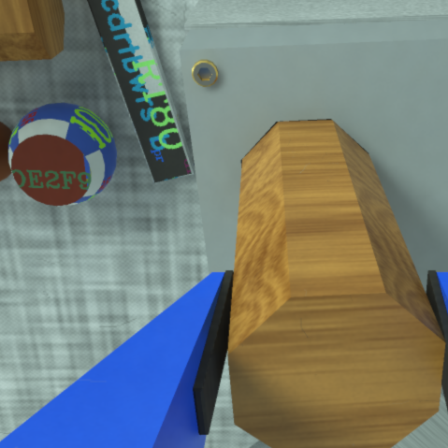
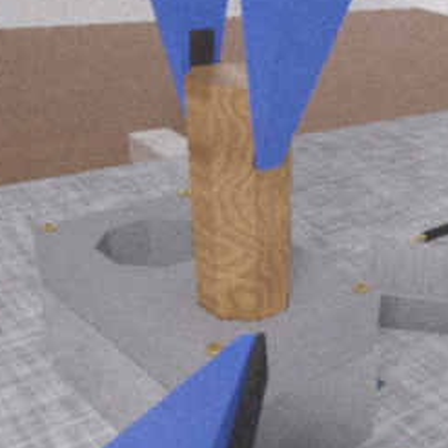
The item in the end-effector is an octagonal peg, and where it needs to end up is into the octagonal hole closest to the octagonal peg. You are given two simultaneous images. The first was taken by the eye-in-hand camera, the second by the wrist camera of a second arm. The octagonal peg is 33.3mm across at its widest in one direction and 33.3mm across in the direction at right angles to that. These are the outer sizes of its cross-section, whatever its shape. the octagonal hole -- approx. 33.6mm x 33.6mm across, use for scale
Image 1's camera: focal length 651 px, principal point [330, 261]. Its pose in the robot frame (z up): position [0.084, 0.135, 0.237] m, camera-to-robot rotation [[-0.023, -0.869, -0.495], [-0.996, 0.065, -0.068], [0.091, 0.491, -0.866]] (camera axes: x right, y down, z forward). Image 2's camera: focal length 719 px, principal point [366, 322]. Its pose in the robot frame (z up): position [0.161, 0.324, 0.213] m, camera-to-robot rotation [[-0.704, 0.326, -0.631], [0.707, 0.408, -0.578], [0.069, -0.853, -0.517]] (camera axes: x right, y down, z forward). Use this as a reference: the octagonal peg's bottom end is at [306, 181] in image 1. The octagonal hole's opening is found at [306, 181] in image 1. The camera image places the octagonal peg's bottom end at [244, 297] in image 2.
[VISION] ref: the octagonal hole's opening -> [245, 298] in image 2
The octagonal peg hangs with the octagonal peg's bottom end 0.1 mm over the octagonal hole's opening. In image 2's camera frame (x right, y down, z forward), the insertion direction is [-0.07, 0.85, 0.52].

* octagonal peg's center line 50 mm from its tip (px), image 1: [321, 277]
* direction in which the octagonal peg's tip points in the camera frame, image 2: [-0.07, 0.85, 0.52]
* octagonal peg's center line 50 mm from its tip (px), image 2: [242, 172]
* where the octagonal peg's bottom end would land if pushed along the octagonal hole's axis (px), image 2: [244, 297]
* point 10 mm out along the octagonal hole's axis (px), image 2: [244, 274]
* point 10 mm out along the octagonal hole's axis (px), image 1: [308, 196]
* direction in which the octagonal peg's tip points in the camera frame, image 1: [-0.09, -0.49, 0.87]
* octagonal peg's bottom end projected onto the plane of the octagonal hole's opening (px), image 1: [306, 181]

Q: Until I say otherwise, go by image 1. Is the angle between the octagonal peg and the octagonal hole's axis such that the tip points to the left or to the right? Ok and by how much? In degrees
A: 0 degrees
